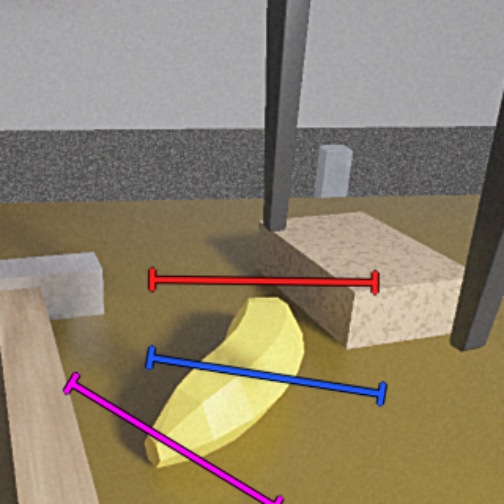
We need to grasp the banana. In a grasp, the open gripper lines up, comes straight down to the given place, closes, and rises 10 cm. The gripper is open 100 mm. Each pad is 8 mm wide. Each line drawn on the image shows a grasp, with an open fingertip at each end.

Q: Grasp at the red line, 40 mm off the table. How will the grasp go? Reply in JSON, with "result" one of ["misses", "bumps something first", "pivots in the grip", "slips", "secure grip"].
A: {"result": "misses"}
